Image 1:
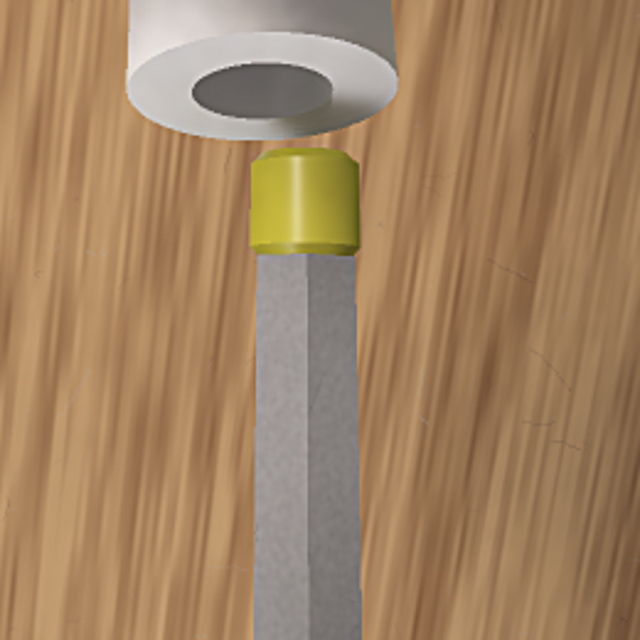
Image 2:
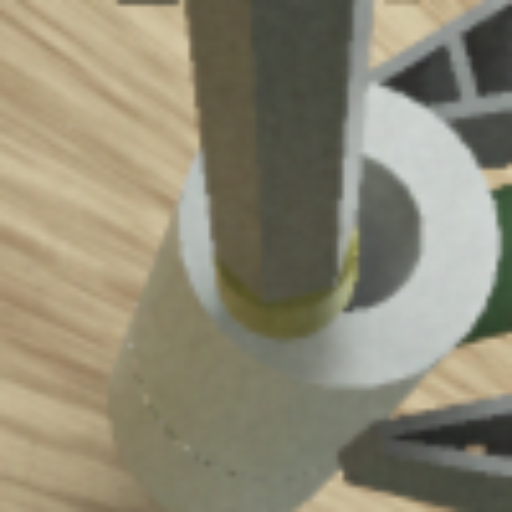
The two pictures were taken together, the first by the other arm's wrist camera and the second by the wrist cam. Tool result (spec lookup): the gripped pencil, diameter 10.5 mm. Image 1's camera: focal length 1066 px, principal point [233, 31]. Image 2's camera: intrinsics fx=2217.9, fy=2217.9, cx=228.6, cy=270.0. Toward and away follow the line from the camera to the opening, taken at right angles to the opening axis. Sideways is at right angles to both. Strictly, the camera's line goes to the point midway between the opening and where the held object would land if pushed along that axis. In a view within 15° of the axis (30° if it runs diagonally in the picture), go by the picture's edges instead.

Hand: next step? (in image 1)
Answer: Tilt the gripped pencil's tail end 2° right and 10° toward the camera, pivoting on its leading end. Move the gripped pencil 4 mm left and 6 mm toward the camera. Then push it straight in.
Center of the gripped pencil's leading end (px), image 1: [304, 155]
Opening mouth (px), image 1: [262, 92]
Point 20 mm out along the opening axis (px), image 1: [268, 307]
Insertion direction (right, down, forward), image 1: [-0.02, -0.89, 0.45]
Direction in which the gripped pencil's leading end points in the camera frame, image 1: [0.02, -0.96, 0.29]
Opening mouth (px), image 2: [340, 229]
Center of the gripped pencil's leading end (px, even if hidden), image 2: [285, 276]
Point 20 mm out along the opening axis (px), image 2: [396, 140]
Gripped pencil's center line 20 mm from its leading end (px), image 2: [284, 188]
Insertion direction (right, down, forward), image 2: [-0.15, 0.29, 0.94]
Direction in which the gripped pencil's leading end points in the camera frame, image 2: [0.03, 0.29, 0.96]
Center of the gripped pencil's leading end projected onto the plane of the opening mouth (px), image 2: [275, 291]
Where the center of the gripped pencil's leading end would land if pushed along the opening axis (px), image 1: [303, 116]
